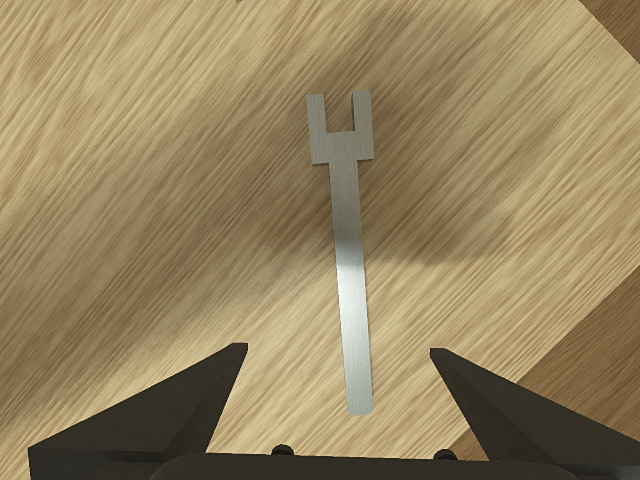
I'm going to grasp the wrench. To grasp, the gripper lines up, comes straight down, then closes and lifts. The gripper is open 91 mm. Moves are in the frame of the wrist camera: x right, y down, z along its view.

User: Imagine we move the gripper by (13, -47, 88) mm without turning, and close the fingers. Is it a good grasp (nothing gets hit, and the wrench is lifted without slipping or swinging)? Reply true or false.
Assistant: true

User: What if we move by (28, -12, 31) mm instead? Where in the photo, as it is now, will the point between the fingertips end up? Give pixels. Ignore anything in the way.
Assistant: (381, 309)

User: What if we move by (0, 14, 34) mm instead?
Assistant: (334, 348)

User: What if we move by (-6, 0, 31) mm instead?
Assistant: (325, 328)

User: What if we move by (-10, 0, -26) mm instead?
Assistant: (317, 375)

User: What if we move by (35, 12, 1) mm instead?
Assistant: (408, 373)

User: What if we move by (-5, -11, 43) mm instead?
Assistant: (327, 306)

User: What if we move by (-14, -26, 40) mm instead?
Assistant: (313, 283)

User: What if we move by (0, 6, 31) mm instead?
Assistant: (335, 338)
